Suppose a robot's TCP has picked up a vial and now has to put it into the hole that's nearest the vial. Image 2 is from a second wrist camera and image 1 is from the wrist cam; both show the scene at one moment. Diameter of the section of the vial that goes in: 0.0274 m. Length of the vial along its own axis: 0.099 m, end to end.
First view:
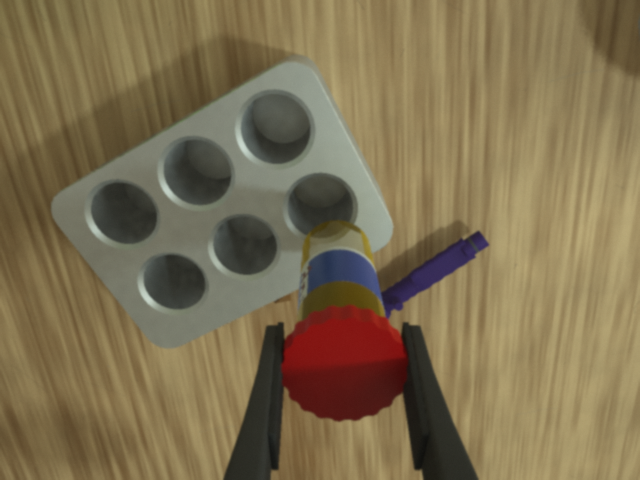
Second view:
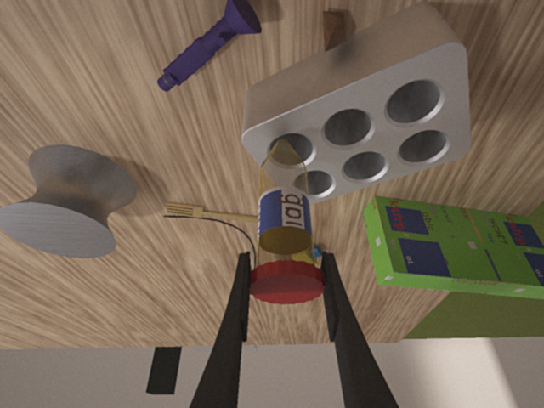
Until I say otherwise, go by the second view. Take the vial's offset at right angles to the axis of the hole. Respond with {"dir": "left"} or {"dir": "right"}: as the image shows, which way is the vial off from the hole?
{"dir": "left"}
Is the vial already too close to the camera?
Yes
